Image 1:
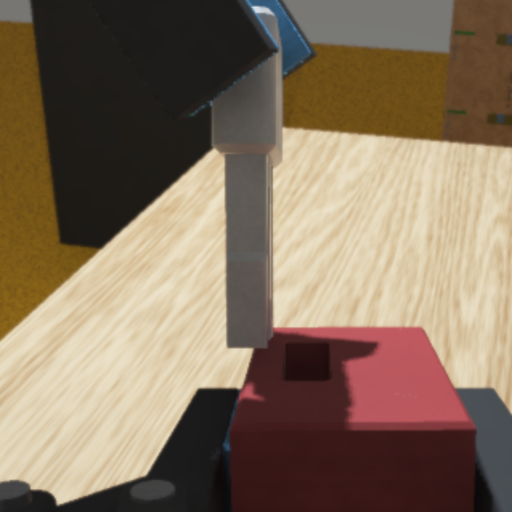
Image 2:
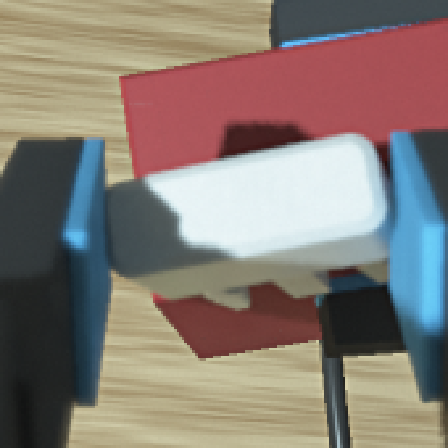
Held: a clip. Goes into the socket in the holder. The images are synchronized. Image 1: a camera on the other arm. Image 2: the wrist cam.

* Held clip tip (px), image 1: [251, 341]
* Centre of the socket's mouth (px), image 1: [306, 360]
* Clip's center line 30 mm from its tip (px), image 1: [250, 133]
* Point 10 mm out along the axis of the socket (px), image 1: [306, 291]
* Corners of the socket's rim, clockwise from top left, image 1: [285, 342], [329, 342], [331, 381], [279, 381]
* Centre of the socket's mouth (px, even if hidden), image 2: [332, 198]
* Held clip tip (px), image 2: [309, 270]
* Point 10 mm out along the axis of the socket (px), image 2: [333, 180]
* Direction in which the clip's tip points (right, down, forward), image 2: [0.23, 0.27, 0.93]
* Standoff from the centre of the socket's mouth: 1.8 mm
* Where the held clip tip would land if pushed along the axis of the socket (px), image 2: [309, 273]
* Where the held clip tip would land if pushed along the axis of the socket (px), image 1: [252, 353]

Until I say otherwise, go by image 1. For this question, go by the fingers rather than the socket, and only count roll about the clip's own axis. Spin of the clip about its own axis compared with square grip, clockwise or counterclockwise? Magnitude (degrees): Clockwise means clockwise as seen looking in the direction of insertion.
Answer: Counterclockwise, 8°

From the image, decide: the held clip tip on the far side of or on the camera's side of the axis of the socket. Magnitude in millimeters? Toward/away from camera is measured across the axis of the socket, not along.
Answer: Far side, 4.6 mm

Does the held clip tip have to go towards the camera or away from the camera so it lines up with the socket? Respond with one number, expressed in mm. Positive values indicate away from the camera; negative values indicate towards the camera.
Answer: -4.6

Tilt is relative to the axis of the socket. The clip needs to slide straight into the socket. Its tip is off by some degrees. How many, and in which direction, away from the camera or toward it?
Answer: 8 degrees, toward the camera.

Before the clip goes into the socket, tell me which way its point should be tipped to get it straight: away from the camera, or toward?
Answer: Away

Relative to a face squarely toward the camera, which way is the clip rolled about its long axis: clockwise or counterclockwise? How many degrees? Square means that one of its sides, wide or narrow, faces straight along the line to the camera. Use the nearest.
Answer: Clockwise, 4°

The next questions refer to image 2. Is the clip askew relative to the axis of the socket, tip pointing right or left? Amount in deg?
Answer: Right, 8°

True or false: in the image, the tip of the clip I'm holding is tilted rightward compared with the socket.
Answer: True
